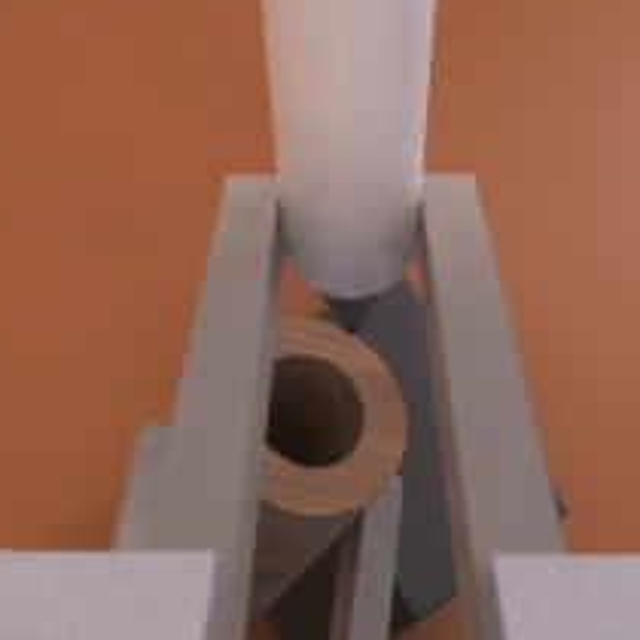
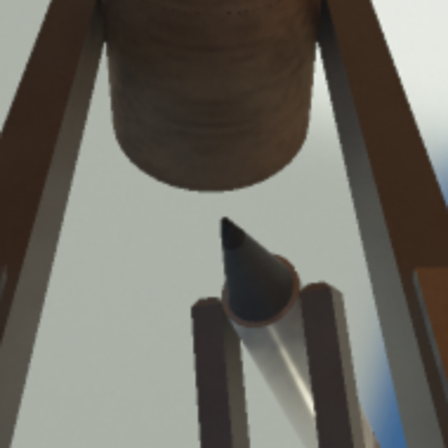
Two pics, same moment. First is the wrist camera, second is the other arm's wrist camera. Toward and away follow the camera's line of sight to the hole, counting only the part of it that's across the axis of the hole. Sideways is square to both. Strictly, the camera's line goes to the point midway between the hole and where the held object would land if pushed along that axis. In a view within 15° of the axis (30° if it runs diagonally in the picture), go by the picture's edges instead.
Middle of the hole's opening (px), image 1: [308, 409]
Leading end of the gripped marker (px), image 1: [351, 330]
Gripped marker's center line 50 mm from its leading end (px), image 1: [348, 67]
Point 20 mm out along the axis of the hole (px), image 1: [354, 347]
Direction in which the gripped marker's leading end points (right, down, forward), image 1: [0.04, 0.64, 0.77]
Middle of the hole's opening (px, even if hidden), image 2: [210, 112]
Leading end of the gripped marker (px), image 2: [224, 220]
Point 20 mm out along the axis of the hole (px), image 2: [210, 194]
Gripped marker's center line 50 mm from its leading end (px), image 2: [303, 372]
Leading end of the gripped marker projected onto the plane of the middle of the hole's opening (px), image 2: [226, 117]
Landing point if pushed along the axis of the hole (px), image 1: [292, 412]

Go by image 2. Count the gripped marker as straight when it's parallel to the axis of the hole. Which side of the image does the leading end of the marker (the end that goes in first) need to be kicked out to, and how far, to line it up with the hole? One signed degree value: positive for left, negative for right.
-20°

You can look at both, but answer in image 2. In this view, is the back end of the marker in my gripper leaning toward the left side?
No

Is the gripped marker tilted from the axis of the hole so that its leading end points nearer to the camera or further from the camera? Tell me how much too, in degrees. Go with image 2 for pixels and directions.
Further, 1 degree

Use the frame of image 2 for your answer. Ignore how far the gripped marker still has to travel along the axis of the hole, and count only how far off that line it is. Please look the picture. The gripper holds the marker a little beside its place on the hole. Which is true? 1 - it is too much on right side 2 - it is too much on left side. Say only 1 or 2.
1

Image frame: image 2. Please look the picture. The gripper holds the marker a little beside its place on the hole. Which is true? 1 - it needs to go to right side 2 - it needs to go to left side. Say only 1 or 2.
2

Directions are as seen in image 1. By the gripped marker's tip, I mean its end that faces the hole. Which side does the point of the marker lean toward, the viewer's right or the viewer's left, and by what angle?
The viewer's right, 17°

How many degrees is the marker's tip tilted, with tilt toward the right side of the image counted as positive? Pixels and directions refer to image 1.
17°
